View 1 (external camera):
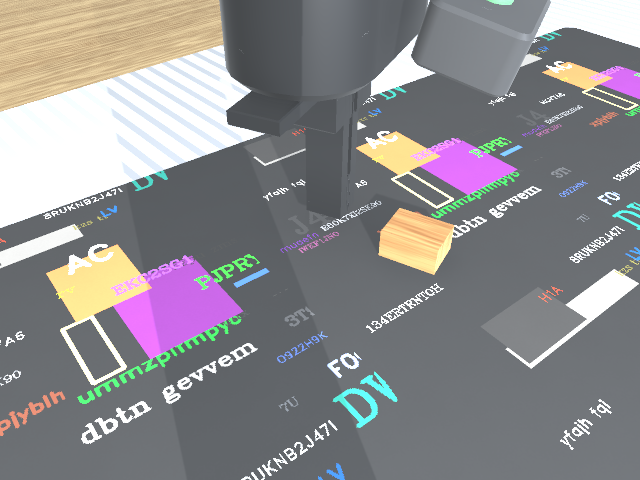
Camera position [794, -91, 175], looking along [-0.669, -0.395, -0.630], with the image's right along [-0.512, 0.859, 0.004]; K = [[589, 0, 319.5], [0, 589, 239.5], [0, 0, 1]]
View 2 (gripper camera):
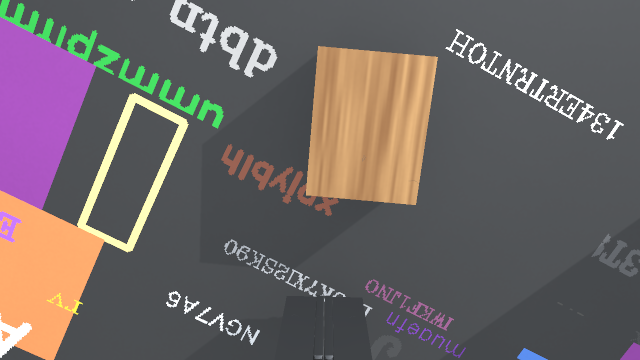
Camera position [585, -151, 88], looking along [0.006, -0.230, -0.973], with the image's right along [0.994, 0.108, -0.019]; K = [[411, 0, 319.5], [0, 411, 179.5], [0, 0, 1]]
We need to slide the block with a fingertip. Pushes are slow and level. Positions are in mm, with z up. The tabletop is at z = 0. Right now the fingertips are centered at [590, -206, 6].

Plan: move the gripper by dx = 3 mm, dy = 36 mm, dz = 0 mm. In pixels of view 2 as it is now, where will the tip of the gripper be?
[356, 175]

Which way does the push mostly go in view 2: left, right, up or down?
up

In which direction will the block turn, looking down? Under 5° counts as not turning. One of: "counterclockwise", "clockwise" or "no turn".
no turn
